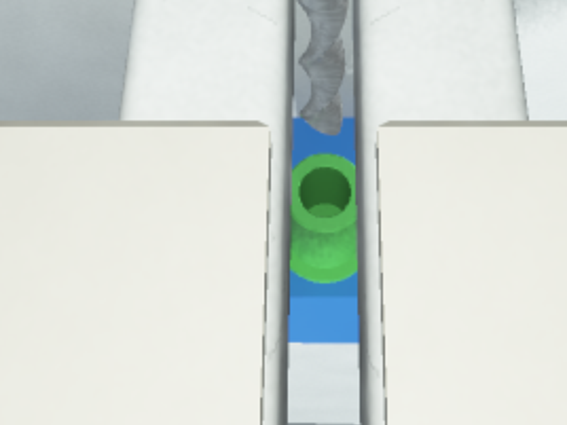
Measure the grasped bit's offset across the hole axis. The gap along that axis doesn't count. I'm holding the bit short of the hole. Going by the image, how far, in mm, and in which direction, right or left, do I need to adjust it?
0.7 mm, right
